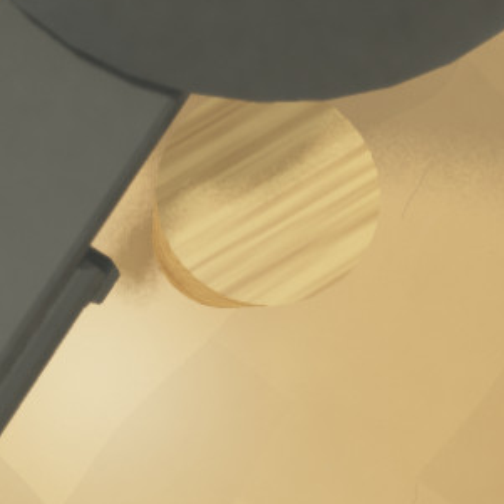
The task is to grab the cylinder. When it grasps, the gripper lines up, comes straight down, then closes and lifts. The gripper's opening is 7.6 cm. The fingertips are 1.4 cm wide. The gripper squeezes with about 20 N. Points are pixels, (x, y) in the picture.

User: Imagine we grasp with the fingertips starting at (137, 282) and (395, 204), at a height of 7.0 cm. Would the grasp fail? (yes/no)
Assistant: no
